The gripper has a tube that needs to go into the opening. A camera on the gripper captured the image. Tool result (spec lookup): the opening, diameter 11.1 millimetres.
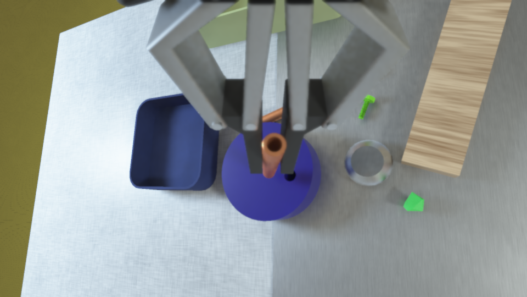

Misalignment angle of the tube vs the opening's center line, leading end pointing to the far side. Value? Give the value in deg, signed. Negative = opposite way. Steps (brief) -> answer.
Leading end at (268, 172)
50 mm back along its center line: (270, 165)
If it were straight, that would be at (242, 164)
The difference has a component of 24.0 px to the near side
At about 1.22 px/mm, that's 24.0 / 1.22 = 19.7 mm
Its back end leans asin(19.7 / 50) = 23° that way, so its leading end points to the far side
Final answer: 23
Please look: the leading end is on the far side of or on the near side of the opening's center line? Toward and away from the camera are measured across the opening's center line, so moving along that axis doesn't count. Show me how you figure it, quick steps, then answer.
Leading end at (268, 172), opening at (289, 175)
Gap along the axis ≈ 13.0 mm
Pushed straight in, it lands at (274, 173)
Its miss has a component of 15.4 px to the far side
Scale that way ≈ 1.01 px/mm
Offset = 15.4 / 1.01 = 15.2 mm
Final answer: far side
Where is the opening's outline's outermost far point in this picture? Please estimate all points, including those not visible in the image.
(284, 173)
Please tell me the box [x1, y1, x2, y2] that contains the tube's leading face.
[262, 166, 274, 178]
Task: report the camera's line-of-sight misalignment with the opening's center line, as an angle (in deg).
20 degrees
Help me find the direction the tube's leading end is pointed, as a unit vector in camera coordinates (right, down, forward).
[0.00, 0.18, 0.98]
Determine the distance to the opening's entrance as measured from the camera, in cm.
26.5 cm
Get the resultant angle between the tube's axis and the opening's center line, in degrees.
24 degrees
